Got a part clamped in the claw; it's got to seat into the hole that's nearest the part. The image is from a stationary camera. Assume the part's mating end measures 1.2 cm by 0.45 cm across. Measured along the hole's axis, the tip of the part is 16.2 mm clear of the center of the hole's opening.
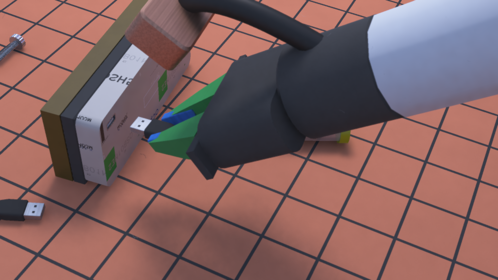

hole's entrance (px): x=111, y=121
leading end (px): x=134, y=123
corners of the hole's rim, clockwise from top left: x=114, y=113, x=115, y=118, x=107, y=130, x=106, y=125
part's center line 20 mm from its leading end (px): x=159, y=131
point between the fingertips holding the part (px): x=160, y=132
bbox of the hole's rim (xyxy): [106, 113, 115, 130]
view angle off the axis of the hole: 67°
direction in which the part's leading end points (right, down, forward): [-0.92, -0.26, 0.30]
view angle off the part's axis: 63°
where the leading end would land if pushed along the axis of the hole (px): x=113, y=118
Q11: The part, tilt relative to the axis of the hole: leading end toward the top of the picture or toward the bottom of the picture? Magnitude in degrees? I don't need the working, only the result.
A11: up, 1°
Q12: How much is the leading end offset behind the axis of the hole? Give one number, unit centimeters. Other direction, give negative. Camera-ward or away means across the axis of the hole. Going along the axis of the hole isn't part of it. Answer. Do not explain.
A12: 0.24
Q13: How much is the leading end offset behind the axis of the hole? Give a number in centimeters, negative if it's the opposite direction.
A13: 0.24
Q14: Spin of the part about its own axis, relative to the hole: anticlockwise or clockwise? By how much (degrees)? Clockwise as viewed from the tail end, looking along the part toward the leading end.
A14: Hard to tell from this view: probably between 5° clockwise and 23° anticlockwise. I'd look again from closer, or from another side.
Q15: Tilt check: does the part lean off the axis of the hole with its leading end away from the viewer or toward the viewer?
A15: away
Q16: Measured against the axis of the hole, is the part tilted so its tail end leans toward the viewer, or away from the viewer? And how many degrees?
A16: toward, 7°
